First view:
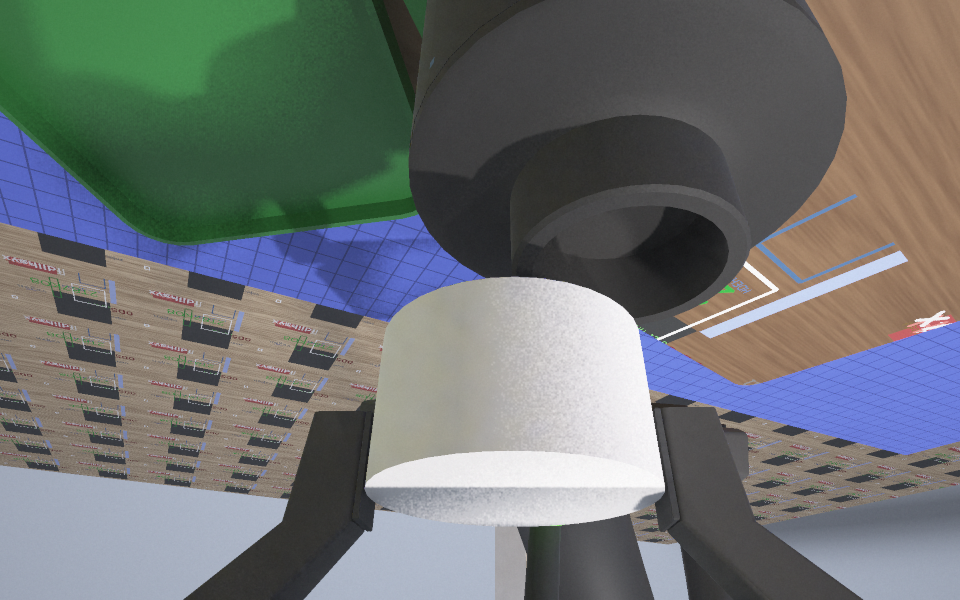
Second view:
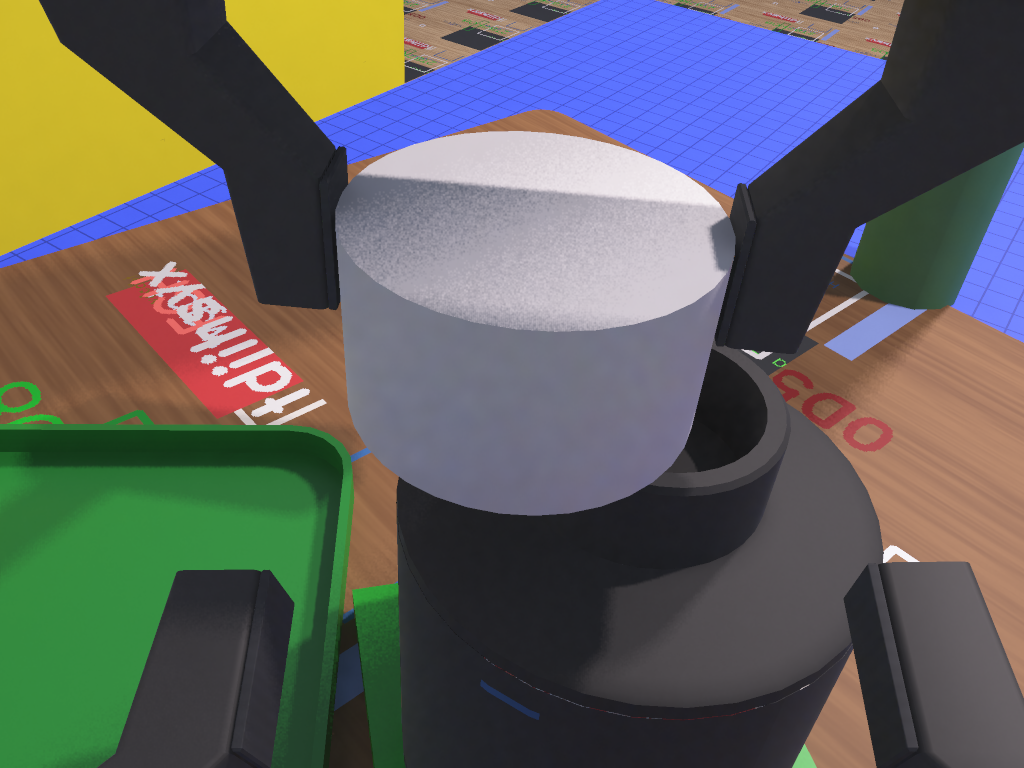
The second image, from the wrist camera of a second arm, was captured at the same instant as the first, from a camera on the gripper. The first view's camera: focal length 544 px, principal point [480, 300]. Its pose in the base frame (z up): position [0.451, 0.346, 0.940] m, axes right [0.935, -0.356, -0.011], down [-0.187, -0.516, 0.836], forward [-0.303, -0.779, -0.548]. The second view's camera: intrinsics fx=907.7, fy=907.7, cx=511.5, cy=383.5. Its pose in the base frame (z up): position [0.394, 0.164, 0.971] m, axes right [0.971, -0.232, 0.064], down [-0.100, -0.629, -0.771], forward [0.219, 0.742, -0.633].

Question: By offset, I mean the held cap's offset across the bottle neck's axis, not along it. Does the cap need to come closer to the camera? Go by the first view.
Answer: Yes.
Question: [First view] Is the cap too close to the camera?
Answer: No.
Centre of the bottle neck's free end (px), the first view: [627, 271]
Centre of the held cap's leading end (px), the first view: [510, 348]
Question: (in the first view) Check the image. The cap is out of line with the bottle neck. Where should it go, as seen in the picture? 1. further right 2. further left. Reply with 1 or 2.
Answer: 1
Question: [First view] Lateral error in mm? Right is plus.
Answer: -22.7 mm
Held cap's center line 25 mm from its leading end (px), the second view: [534, 233]
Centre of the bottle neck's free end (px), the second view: [657, 395]
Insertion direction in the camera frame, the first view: [0.01, -0.84, 0.55]
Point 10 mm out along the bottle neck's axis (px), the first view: [635, 318]
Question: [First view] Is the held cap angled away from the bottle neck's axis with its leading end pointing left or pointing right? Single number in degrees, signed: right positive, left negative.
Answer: 0
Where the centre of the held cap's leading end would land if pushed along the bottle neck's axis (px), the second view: [516, 435]
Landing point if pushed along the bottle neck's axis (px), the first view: [509, 310]
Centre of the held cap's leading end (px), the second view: [521, 389]
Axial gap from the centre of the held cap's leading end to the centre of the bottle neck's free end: 8.8 mm
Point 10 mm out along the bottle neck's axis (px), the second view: [668, 344]
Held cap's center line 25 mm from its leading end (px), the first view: [512, 481]
